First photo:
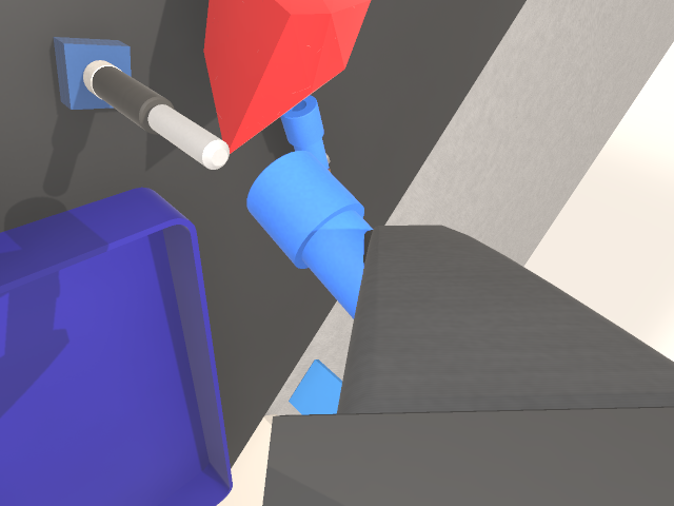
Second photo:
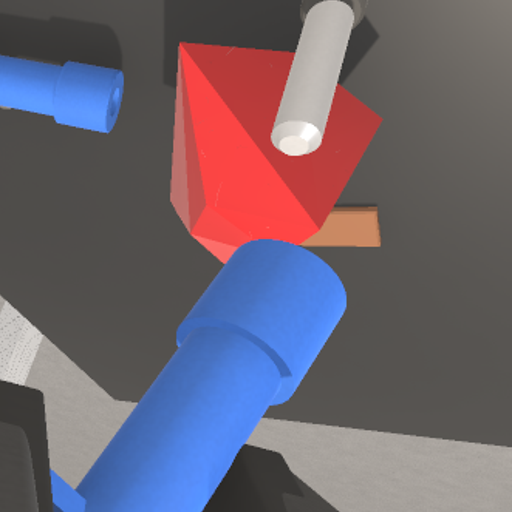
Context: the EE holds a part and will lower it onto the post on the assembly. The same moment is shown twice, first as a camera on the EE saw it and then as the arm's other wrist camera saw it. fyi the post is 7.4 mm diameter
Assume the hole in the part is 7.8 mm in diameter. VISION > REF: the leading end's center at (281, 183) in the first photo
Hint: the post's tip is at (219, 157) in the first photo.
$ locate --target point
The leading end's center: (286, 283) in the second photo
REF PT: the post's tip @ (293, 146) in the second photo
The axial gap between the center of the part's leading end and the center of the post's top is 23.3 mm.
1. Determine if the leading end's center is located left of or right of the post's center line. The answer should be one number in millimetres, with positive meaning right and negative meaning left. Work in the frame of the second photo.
4

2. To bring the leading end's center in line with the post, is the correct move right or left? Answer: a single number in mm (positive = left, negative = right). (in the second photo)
4

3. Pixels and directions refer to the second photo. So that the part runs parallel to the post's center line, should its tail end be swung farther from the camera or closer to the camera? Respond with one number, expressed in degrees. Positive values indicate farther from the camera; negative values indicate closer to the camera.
8

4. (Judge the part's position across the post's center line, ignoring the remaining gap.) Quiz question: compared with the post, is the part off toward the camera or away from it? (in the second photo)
Away from it

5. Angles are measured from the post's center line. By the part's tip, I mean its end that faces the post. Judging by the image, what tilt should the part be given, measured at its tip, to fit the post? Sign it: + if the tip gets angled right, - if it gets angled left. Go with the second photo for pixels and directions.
-15°

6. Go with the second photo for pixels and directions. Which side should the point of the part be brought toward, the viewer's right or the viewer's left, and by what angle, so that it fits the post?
The viewer's left, 15°
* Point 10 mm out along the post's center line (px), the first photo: (245, 174)
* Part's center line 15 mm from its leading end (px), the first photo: (329, 235)
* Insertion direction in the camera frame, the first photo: [-0.70, -0.49, 0.52]
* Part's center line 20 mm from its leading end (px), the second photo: (214, 388)
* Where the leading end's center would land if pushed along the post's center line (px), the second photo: (320, 154)
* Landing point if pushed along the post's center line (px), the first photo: (215, 141)
